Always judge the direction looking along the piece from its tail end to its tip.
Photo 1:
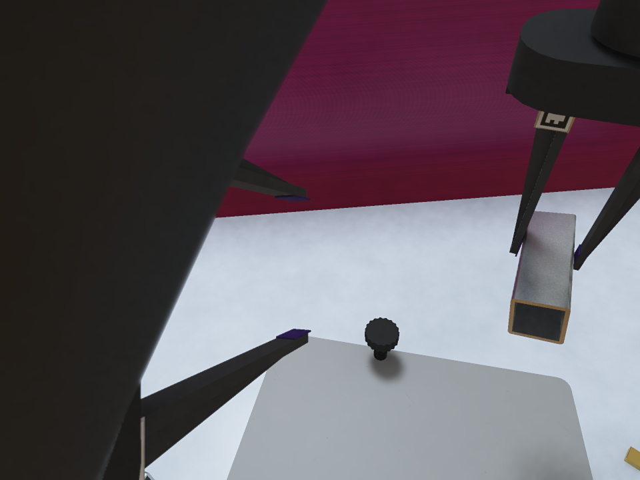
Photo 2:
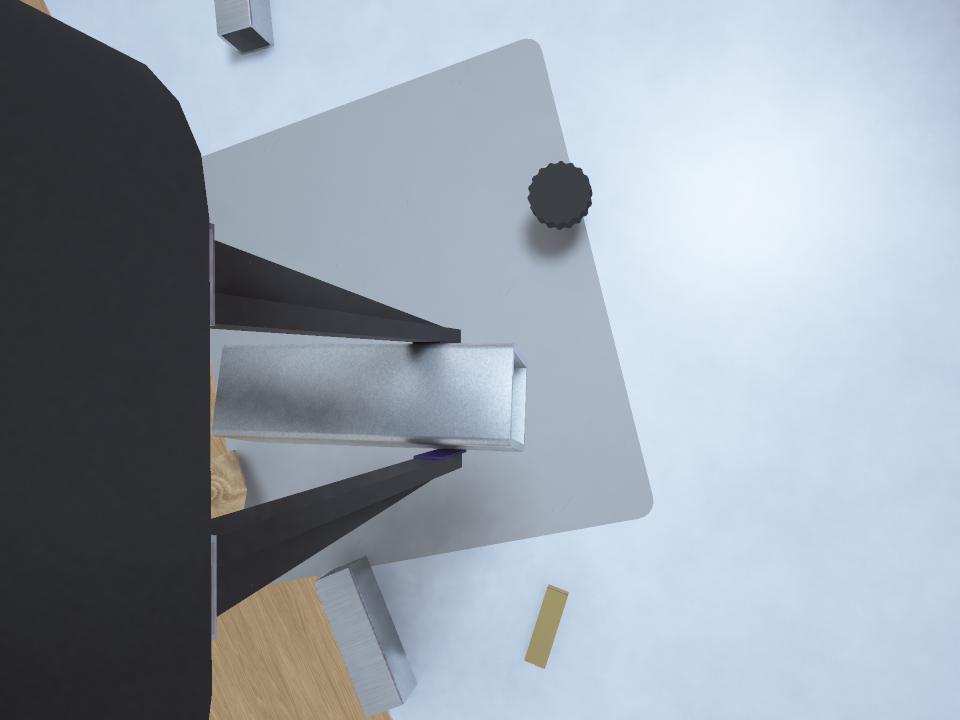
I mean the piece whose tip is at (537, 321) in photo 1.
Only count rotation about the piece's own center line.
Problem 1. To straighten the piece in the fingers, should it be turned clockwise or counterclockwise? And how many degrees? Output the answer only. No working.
11° counterclockwise
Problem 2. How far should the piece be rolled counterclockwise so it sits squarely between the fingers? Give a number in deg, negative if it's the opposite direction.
11
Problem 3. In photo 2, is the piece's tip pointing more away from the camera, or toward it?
away
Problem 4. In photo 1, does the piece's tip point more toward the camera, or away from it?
toward
